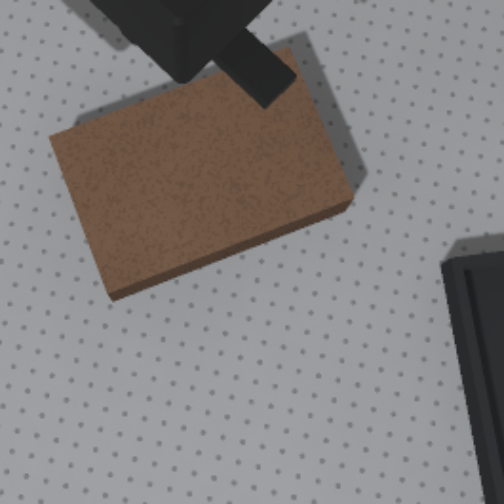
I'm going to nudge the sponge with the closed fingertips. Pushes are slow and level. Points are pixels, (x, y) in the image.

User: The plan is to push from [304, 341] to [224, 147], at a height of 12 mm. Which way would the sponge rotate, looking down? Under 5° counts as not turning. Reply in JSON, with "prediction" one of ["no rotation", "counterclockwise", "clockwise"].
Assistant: {"prediction": "counterclockwise"}
